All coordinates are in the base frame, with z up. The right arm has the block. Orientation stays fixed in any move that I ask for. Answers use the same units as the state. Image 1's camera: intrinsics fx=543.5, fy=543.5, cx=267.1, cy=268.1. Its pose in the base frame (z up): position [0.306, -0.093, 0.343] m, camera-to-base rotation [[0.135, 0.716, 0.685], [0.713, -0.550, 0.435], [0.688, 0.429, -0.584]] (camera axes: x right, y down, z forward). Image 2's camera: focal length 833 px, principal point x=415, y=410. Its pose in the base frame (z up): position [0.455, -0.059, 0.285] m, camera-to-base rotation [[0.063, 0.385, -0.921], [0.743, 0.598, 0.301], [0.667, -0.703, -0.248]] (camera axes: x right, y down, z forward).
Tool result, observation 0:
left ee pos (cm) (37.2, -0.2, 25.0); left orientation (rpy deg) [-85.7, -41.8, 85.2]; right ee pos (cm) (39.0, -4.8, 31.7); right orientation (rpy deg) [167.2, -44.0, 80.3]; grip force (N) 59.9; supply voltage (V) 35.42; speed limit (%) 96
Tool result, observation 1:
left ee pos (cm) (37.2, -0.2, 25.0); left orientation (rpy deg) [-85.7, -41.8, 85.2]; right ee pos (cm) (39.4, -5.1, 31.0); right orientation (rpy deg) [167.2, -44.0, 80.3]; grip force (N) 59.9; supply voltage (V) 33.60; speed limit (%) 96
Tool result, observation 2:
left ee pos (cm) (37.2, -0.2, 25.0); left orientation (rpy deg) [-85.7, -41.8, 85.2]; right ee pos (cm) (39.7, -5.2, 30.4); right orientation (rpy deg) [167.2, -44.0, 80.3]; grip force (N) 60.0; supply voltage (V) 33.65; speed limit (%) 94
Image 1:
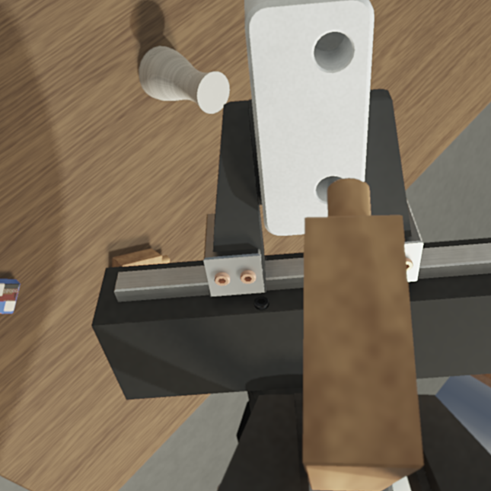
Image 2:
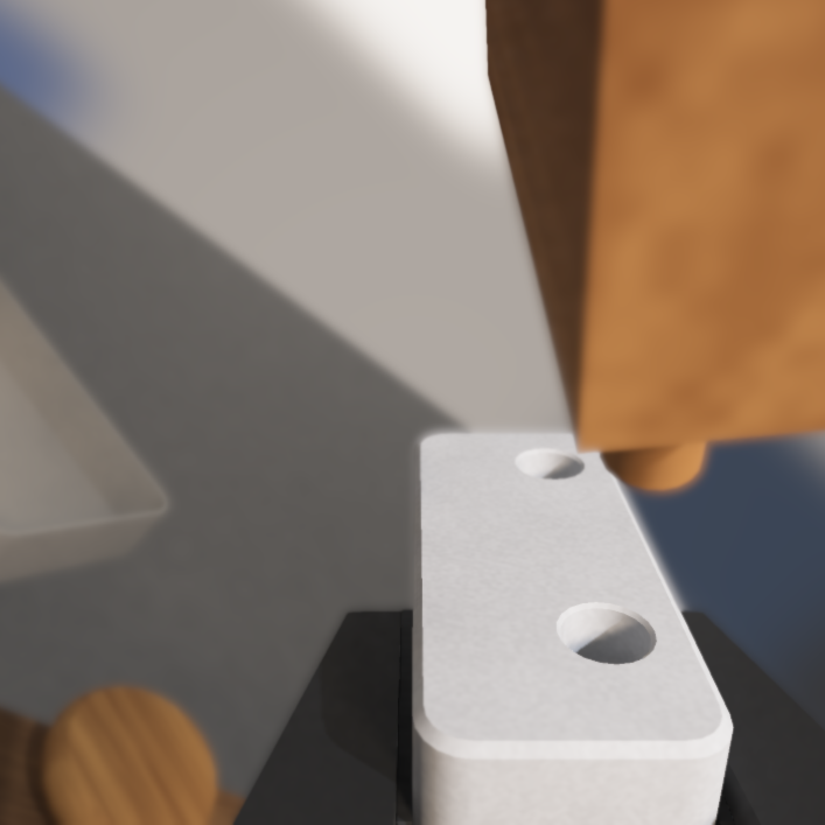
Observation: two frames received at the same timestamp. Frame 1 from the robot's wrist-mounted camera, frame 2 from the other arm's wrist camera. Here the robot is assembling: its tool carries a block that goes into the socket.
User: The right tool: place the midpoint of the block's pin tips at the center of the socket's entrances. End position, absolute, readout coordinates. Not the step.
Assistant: (38.8, -3.2, 28.4)

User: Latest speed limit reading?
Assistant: 94%

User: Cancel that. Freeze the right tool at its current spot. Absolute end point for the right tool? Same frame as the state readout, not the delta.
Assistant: (39.7, -5.2, 30.4)
